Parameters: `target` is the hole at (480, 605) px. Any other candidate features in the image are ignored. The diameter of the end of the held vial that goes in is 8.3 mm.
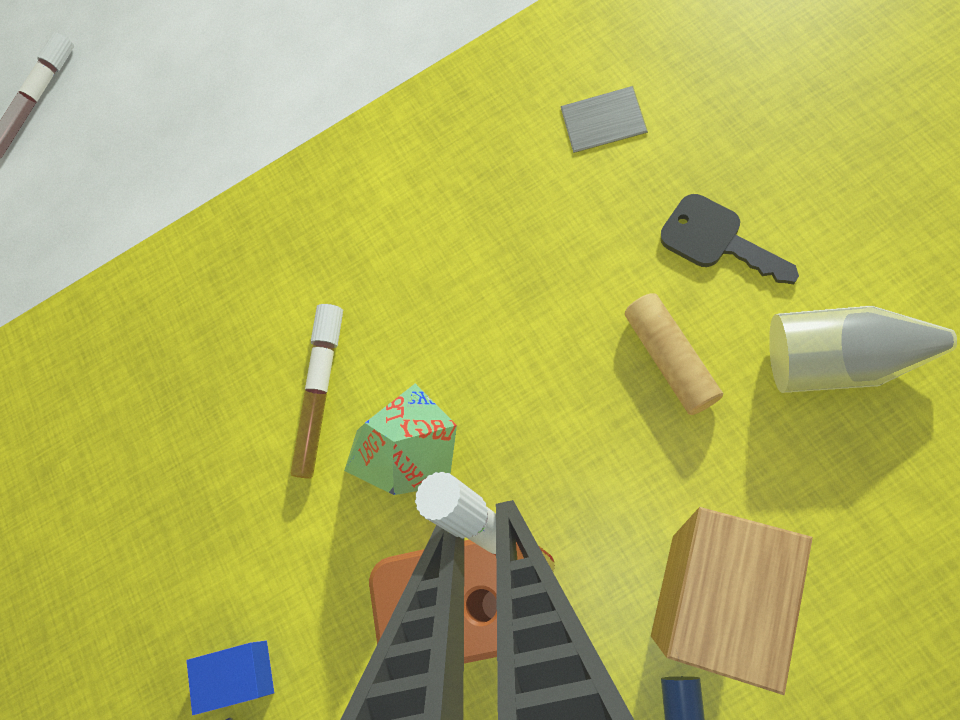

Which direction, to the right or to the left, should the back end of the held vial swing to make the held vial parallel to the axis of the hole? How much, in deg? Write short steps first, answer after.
Leading end at (541, 566)
50 mm back along its center line: (468, 516)
If it were straight, that would be at (518, 558)
The difference has a component of 51.4 px to the left
At about 4.5 px/mm, that's 51.4 / 4.5 = 11.4 mm
Its back end leans asin(11.4 / 50) = 13° that way, so its leading end points to the right
Final answer: Right, 13°
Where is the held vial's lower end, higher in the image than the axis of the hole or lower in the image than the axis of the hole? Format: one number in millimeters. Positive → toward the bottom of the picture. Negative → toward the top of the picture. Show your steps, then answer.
Leading end at (541, 566), hole at (480, 605)
Gap along the axis ≈ 8.0 mm
Pushed straight in, it lands at (544, 567)
Its miss has a component of 38.2 px toward the top of the picture
Scale that way ≈ 3.63 px/mm
Offset = 38.2 / 3.63 = 10.5 mm
Final answer: -10.5
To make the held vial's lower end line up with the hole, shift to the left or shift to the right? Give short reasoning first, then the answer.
Leading end at (541, 566), hole at (480, 605)
Gap along the axis ≈ 8.0 mm
Pushed straight in, it lands at (544, 567)
Its miss has a component of 64.0 px to the right
Scale that way ≈ 3.45 px/mm
Offset = 64.0 / 3.45 = 18.6 mm
Final answer: Left
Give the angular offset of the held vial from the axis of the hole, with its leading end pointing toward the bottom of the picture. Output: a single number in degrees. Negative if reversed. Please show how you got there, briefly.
Leading end at (541, 566)
50 mm back along its center line: (468, 516)
If it were straight, that would be at (518, 558)
The difference has a component of 42.6 px toward the top of the picture
At about 4.67 px/mm, that's 42.6 / 4.67 = 9.1 mm
Its back end leans asin(9.1 / 50) = 10° that way, so its leading end points toward the bottom of the picture
Final answer: 10
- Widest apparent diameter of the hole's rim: 34 px
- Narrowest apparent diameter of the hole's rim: 31 px
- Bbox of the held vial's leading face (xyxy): [529, 553, 554, 580]
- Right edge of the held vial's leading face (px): (554, 565)
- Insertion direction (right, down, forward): [0.18, 0.29, 0.94]
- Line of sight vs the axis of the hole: 10°
